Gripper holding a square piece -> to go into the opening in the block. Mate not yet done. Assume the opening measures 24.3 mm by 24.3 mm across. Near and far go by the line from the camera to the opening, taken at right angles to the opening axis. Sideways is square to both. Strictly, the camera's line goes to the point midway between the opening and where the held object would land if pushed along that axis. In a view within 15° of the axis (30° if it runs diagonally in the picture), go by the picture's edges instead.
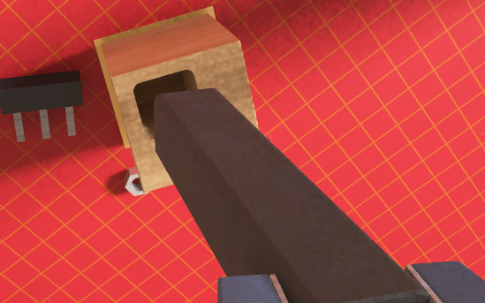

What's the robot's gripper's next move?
Tilt the square piece's tail end 4 degrees to the left and 3 degrees nearer to the camera, pivoting on its leading end. Twist it 12 degrees anticlockwise, as seen from its tail end. Shift the square piece 2.7 mm to the left. Then guide it straight in.
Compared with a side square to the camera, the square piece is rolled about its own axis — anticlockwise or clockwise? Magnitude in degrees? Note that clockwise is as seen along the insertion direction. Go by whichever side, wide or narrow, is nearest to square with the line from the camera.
34 degrees clockwise
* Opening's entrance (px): (169, 104)
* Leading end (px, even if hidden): (186, 121)
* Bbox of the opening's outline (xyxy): [131, 67, 206, 141]
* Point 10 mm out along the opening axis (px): (174, 114)
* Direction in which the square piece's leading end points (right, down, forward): [-0.18, -0.29, 0.94]
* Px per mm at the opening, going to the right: 2.6
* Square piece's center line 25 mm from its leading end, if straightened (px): (203, 151)
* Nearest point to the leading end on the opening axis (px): (179, 125)
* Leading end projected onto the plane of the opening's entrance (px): (175, 101)
